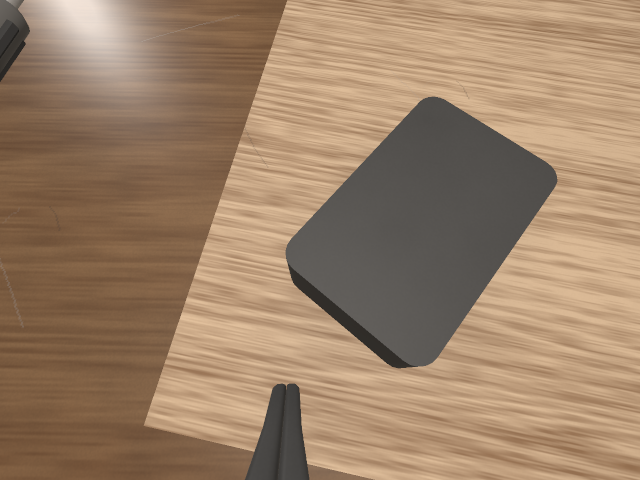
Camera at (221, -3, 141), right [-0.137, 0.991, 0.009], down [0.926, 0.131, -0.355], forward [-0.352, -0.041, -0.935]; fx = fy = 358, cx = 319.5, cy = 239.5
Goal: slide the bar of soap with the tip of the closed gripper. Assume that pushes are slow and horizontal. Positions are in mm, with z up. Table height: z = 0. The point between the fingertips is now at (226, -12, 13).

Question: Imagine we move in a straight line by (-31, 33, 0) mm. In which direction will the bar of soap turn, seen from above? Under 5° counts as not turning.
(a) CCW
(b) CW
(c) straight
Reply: a

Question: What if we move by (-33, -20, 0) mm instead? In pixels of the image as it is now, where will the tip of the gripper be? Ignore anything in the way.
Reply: (248, 284)
